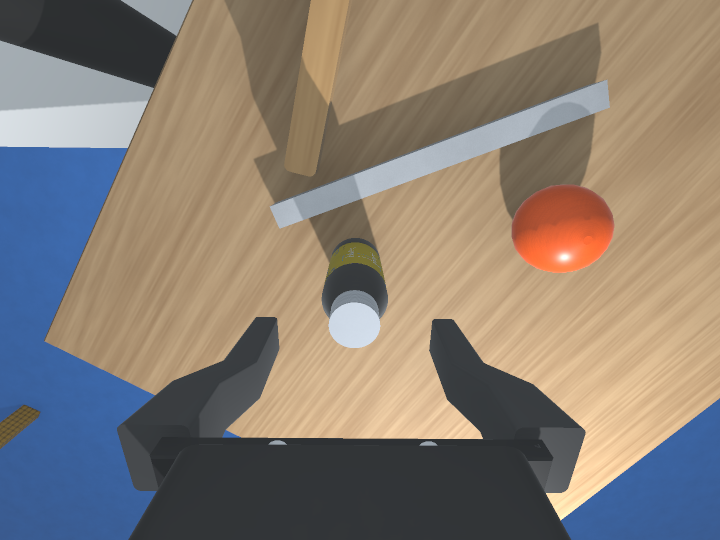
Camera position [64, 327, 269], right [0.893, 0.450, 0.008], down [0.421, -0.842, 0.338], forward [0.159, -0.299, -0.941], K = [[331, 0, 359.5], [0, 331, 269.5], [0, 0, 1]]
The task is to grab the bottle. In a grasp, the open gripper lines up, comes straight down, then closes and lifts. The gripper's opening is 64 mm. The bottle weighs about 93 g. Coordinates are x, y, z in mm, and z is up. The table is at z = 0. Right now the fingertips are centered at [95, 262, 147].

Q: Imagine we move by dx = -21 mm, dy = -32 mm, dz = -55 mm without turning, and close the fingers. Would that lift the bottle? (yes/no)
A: no

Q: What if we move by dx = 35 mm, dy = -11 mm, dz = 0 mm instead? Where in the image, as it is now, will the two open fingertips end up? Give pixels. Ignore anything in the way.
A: [342, 385] and [485, 386]

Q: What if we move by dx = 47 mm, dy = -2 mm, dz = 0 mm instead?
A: [374, 379] and [517, 380]

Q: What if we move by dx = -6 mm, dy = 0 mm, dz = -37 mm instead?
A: [283, 292] and [405, 293]

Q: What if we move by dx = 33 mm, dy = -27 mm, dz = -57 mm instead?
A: [331, 340] and [434, 341]
